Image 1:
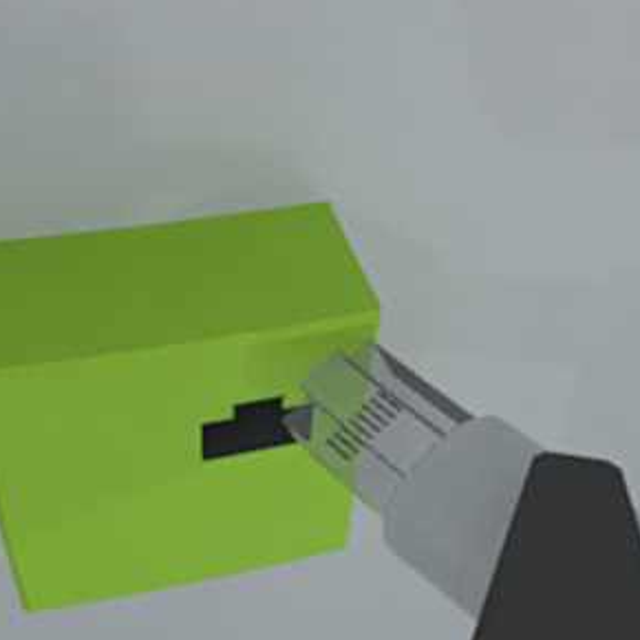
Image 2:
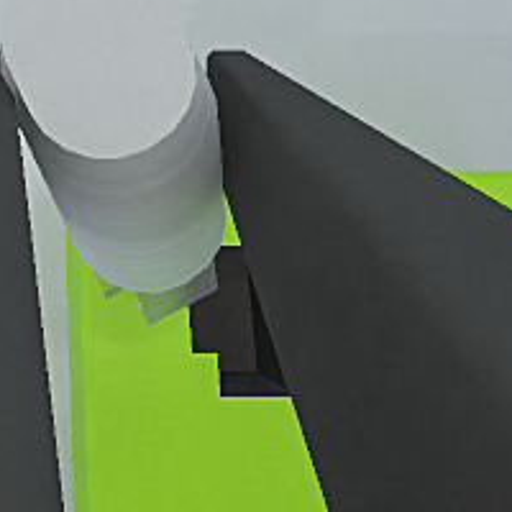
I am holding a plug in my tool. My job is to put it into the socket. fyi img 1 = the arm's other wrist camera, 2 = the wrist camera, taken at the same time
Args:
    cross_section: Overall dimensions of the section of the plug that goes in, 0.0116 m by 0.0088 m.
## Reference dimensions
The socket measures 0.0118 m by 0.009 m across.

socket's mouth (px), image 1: [257, 432]
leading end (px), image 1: [337, 396]
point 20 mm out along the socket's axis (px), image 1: [329, 599]
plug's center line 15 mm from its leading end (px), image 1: [445, 483]
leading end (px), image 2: [149, 242]
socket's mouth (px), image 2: [252, 319]
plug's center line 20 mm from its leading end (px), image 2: [127, 162]
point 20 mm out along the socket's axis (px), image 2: [320, 348]
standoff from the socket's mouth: 4 mm
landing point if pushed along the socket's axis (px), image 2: [143, 240]
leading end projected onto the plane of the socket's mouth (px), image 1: [322, 364]
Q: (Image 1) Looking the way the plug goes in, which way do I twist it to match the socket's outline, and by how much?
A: Clockwise, 24°
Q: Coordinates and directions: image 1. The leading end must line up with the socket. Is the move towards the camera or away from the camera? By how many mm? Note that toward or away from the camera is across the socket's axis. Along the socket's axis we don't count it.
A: 7 mm away
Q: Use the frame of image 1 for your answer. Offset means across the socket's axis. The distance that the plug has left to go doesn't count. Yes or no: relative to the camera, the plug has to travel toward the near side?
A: No
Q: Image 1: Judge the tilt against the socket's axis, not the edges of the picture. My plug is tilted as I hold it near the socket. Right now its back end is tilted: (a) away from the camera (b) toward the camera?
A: b
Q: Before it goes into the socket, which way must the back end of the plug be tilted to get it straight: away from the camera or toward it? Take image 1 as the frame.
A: The back end must be tilted 7° away from the camera.
